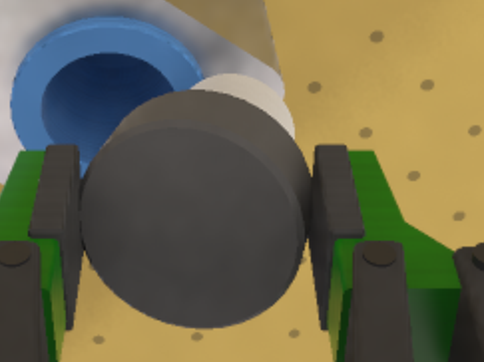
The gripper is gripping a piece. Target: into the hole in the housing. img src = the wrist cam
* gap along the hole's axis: 8.2 mm
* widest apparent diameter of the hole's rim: 137 px
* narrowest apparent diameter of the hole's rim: 113 px
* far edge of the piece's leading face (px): (232, 186)
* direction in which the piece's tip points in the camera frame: [0.22, -0.32, 0.92]

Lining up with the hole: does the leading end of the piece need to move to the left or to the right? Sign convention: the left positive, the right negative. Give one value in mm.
24.3

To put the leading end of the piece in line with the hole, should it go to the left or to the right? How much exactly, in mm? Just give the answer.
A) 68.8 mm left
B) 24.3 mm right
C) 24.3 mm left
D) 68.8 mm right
C
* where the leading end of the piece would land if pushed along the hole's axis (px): (230, 107)
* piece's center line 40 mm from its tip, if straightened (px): (254, 273)

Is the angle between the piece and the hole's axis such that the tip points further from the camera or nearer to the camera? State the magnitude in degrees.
further, 12 degrees

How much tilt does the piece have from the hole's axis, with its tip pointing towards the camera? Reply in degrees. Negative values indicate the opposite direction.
-12
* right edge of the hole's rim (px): (178, 108)
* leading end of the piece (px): (233, 131)

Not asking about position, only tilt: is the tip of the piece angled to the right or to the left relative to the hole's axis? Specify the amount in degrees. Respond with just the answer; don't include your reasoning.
right, 15 degrees

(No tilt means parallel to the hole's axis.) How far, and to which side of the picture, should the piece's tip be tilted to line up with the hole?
15° to the left
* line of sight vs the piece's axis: 25 degrees
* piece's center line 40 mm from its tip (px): (187, 228)
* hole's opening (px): (109, 111)
